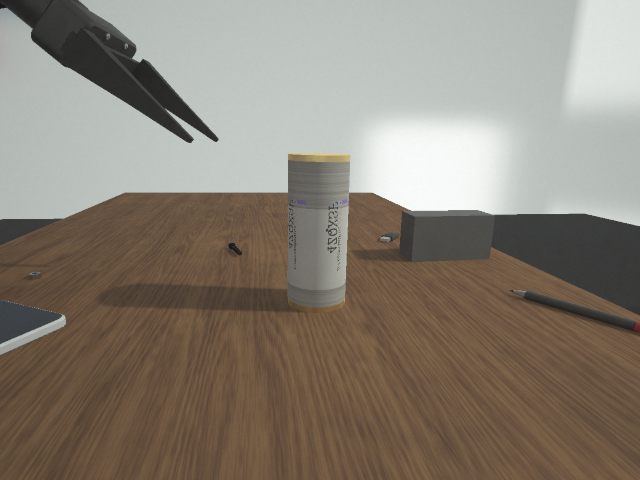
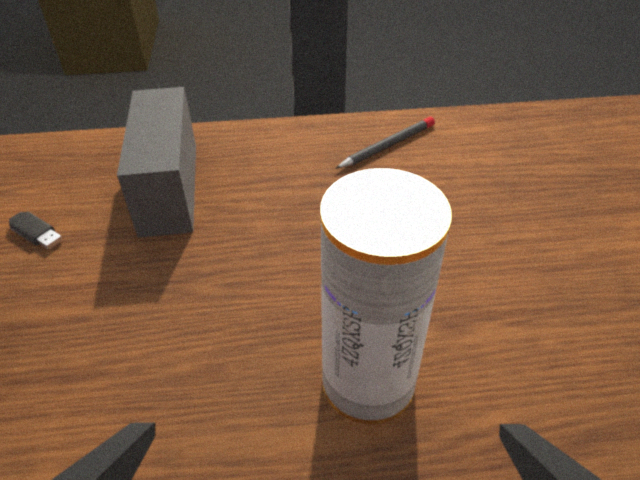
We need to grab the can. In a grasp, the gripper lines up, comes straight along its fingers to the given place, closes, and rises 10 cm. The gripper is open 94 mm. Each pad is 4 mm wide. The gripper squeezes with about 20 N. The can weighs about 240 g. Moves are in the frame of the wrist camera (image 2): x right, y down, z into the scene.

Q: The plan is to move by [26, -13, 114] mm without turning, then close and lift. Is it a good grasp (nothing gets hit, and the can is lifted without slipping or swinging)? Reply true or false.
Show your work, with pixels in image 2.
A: Open fingertips: [279, 320] and [476, 320]
Their height above the table: 71 mm
Way in: clear.
The fingers overlap it by 24 mm from their tips.
Width at the pads: 49 mm
Once gripped, the pads press on it about 20° from head-on.
Weight: about 240 g
Center of mass: [375, 309]
The pads can hold that.
Answer: true

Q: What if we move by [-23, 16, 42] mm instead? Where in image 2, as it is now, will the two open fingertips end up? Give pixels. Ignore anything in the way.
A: [126, 435] and [395, 436]

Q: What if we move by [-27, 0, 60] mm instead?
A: [131, 375] and [377, 376]

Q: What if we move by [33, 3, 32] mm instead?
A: [284, 405] and [569, 406]

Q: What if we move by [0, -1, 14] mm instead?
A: [169, 408] and [484, 409]
